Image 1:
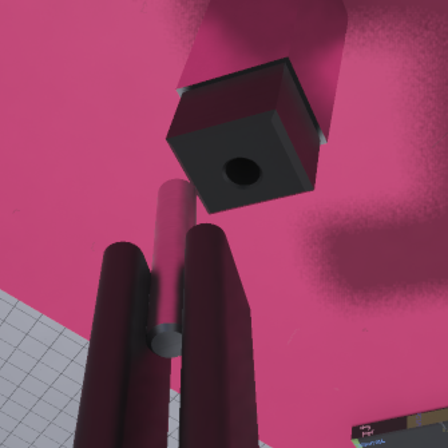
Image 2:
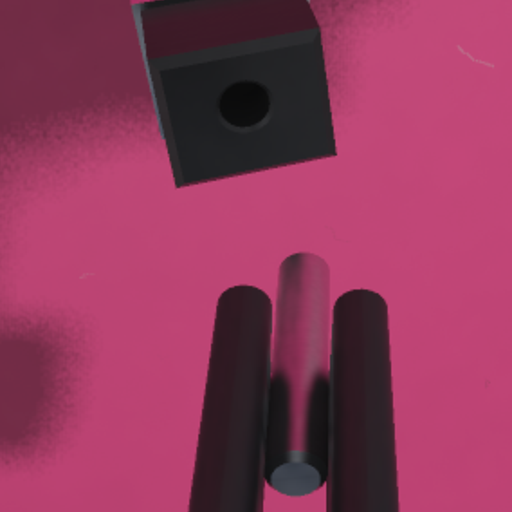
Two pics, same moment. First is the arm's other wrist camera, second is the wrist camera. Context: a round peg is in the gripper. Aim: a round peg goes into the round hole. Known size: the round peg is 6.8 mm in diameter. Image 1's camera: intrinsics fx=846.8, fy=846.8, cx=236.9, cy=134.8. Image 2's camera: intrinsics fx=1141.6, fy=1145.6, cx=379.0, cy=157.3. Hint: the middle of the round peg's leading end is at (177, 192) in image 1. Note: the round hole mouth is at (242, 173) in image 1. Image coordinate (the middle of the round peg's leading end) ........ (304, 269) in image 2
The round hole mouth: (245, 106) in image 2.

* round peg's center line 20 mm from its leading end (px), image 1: (173, 267)
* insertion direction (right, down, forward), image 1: [0.15, -0.59, 0.79]
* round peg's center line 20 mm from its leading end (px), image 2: (300, 374)
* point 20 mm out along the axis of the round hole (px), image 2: (266, 180)
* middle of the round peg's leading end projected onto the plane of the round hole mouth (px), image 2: (279, 186)
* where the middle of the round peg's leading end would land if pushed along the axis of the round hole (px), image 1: (200, 122)
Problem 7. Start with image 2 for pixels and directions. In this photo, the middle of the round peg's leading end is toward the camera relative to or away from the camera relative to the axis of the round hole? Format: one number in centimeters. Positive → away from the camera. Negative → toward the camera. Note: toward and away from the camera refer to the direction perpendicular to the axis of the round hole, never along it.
1.44
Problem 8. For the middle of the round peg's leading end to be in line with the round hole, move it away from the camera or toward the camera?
toward
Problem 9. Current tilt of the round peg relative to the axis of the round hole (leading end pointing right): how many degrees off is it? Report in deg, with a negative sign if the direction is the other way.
11.5
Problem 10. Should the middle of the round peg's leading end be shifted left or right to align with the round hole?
left
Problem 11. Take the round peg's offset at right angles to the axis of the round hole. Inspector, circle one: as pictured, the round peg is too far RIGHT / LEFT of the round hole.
Right
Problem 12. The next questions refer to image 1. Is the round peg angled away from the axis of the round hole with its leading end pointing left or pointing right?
left
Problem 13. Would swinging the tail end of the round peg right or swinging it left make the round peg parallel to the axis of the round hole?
left
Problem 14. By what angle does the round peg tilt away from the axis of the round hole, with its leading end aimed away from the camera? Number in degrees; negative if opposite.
6.9
